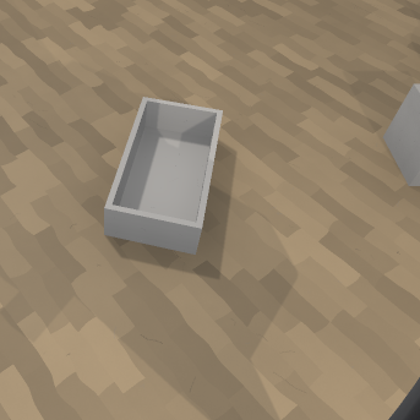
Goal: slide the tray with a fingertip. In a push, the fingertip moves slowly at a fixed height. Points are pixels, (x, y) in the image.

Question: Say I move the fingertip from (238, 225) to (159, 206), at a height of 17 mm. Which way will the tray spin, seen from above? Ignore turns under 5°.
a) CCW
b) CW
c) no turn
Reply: b
